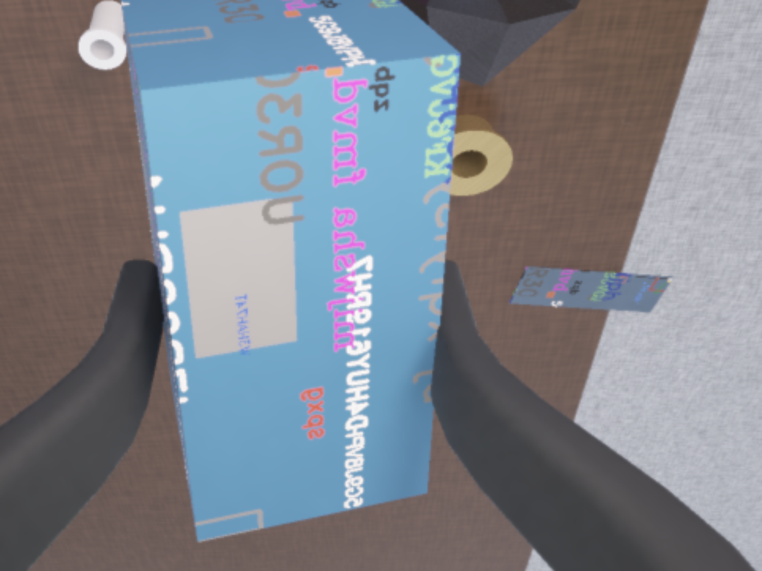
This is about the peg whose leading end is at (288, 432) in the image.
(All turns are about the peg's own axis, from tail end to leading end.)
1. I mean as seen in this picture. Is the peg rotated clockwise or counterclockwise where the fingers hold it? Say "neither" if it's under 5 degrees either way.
Counterclockwise
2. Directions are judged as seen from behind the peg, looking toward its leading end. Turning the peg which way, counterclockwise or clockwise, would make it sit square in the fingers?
Clockwise
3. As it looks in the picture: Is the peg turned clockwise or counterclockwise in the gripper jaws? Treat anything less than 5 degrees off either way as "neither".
Counterclockwise
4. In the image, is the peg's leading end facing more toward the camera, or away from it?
Away
